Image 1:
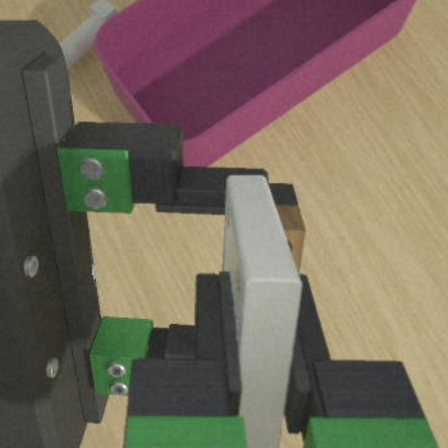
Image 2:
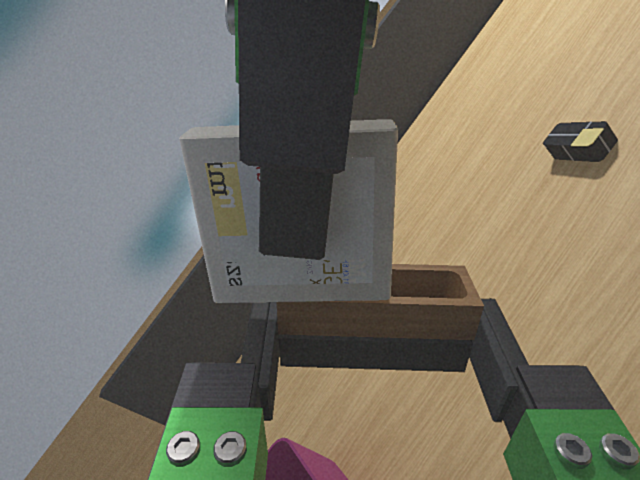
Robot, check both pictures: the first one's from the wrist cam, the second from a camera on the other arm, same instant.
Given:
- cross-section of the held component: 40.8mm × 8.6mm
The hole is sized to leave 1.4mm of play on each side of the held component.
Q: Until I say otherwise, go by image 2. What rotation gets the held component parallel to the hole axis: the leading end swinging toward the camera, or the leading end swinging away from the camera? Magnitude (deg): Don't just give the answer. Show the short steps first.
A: Leading end at (302, 291)
10 mm back along its center line: (299, 255)
If it were straight, that would be at (301, 256)
The difference has a component of 1.2 px away from the camera
At about 2.51 px/mm, that's 1.2 / 2.51 = 0.5 mm
Its back end leans asin(0.5 / 10) = 3° that way, so its leading end points toward the camera
Answer: 3° away
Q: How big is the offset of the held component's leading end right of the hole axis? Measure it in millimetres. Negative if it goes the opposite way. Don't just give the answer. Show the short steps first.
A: Leading end at (302, 291), hole at (376, 281)
Gap along the axis ≈ 1.5 mm
Pushed straight in, it lands at (302, 296)
Its miss has a component of 73.3 px left
Scale that way ≈ 4.09 px/mm
Offset = 73.3 / 4.09 = 17.9 mm
Answer: -17.9
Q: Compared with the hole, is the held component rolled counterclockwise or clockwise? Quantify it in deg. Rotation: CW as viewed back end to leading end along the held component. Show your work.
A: Across its leading end, its midline runs from (217, 292) to (389, 289)
Matched to the hole, that would run from (217, 292) to (389, 289)
So it's rolled about 0°
Answer: 0°
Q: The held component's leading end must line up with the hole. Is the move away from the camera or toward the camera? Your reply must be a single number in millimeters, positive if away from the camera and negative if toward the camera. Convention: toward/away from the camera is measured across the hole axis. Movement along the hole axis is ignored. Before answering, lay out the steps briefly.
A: Image 2: leading end at (302, 291), hole at (376, 281)
Image 1: leading end at (241, 253), hole at (261, 308)
Let g be the gap along the axis, d the offset away from image 2's camera, and s the offset to the right in image 2
s ≈ -17.9 mm
In image 2 it looks -4.3 mm out along the axis: 0.8 g + 0.6 d + 0.07 s = -4.3
In image 1 it looks -3.2 mm across the axis (right is positive): 0.98 d - 0.21 s = -3.2
Solving: g = 1.5 mm, d = -7.1 mm
Answer: 7.1
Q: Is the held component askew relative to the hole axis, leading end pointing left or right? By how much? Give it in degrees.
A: 3° right
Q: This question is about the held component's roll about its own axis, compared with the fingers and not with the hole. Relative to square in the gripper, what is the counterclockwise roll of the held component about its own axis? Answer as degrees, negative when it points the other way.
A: 0
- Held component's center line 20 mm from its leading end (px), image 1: (251, 308)
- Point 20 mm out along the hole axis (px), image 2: (383, 210)
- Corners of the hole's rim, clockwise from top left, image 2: (292, 266), (457, 270), (470, 298), (287, 293)
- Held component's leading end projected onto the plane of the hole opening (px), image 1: (240, 249)
